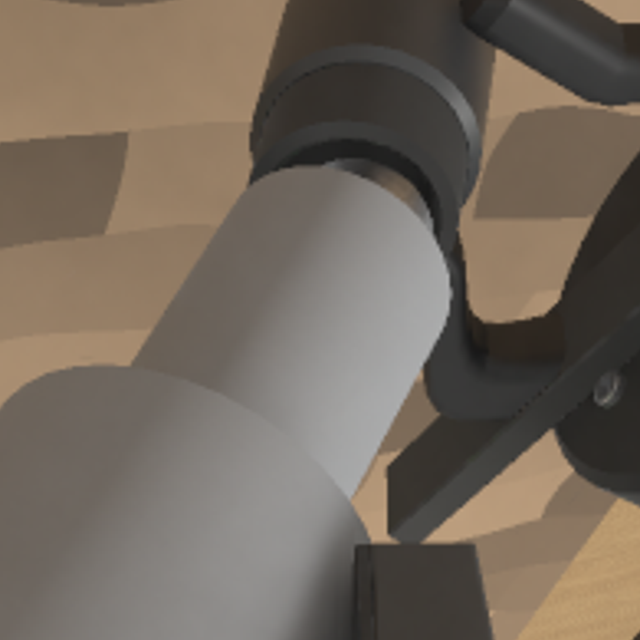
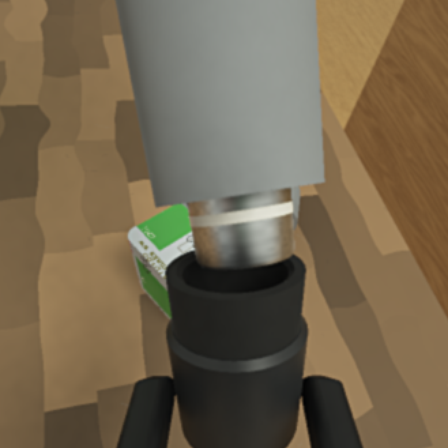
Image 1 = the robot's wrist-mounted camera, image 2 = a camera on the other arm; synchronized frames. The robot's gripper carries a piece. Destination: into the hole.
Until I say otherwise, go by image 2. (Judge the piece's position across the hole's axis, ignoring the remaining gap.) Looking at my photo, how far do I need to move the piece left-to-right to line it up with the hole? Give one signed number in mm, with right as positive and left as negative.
-1.8 mm
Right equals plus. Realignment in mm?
-1.8 mm
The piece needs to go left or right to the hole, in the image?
Left
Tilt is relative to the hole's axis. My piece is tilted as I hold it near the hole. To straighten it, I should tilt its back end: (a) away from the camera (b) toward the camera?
b
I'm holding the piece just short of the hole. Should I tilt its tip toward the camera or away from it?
Away from the camera.
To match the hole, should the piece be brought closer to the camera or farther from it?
Farther
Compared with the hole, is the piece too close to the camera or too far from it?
Too close
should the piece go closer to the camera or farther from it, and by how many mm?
farther from the camera, 1.1 mm
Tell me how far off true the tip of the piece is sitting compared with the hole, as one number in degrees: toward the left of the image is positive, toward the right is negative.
-6°
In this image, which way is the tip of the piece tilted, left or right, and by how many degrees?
Right, 6 degrees
